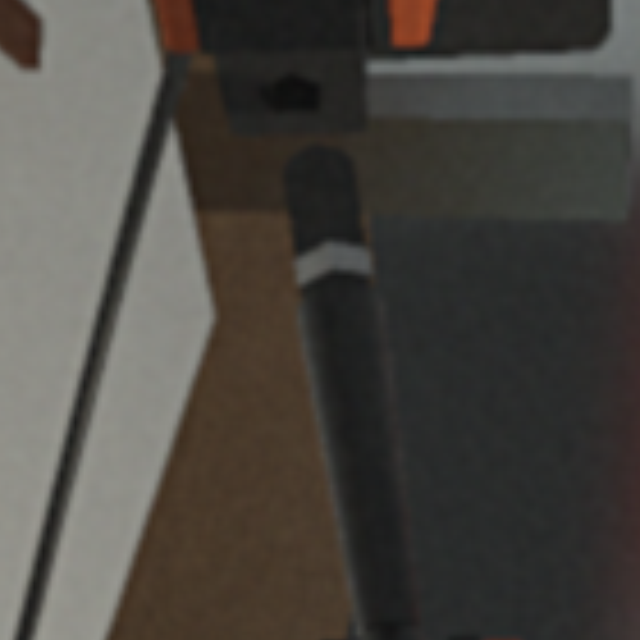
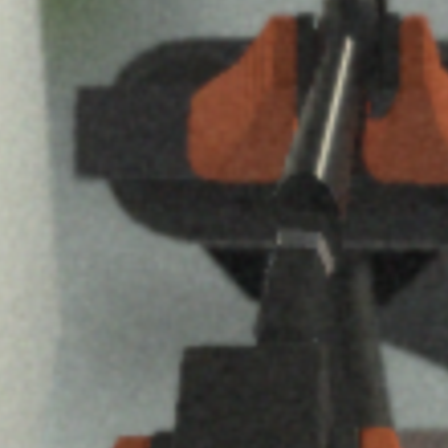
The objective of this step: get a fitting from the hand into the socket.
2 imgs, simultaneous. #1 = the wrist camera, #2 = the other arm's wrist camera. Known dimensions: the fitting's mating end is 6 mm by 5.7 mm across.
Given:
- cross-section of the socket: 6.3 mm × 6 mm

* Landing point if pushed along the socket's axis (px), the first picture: [316, 98]
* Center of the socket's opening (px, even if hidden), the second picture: [259, 393]
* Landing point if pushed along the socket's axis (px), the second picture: [280, 388]
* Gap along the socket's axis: 5.7 mm
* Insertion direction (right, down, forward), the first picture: [-0.01, -0.95, 0.31]
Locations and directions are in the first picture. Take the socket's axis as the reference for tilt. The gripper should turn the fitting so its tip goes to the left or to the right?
So the tip goes to the right.
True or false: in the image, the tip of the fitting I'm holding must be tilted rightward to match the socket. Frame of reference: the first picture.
True
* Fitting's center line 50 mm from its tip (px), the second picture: [350, 29]
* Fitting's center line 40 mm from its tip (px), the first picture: [388, 619]
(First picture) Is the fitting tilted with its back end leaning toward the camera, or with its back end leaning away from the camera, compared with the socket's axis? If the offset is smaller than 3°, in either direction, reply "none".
none
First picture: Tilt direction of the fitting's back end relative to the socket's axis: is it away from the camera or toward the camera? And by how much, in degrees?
Toward, 1°
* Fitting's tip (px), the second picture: [281, 340]
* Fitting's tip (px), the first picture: [316, 157]
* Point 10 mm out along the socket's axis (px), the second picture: [262, 311]
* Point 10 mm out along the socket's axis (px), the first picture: [293, 200]
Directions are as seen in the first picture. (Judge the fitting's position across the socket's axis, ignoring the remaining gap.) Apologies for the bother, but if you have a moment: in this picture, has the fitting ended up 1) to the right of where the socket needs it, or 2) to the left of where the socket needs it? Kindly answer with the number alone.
1
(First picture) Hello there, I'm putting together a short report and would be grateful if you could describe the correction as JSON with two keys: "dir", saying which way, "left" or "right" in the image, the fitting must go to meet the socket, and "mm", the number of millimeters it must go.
{"dir": "left", "mm": 1.9}
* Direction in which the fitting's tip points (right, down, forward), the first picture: [-0.15, -0.94, 0.31]
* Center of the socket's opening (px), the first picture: [293, 95]
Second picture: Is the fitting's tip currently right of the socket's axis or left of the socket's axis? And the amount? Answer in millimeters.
Right, 1.8 mm
